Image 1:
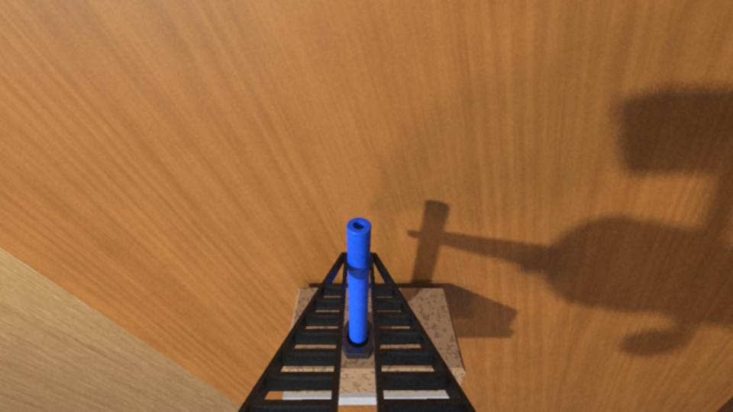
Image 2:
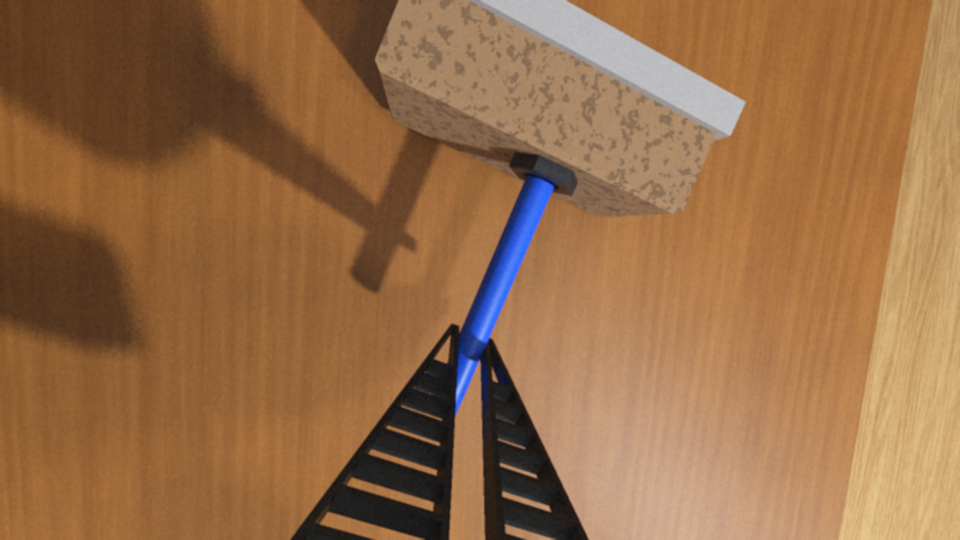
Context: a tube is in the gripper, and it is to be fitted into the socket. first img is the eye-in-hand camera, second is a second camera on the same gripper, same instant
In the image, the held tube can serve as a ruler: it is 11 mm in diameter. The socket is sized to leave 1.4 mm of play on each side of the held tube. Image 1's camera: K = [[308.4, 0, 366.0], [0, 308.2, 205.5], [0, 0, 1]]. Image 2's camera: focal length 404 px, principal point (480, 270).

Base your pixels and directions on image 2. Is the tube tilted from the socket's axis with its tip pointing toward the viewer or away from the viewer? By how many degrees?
away, 0.2 degrees
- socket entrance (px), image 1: (358, 336)
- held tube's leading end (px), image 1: (358, 334)
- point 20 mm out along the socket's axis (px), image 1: (358, 318)
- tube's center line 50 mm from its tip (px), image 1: (358, 284)
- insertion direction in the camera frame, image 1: [-0.02, 0.78, 0.62]
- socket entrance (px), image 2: (540, 181)
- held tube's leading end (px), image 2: (539, 182)
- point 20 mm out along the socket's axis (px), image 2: (519, 231)
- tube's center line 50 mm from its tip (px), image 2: (486, 306)
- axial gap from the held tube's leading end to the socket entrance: 0.2 mm
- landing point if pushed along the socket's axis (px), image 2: (540, 182)
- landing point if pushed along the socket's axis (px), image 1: (358, 334)
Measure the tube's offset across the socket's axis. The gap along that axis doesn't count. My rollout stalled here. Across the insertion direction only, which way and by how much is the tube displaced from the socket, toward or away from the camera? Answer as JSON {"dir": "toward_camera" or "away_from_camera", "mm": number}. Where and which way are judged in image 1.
{"dir": "away_from_camera", "mm": 1.0}
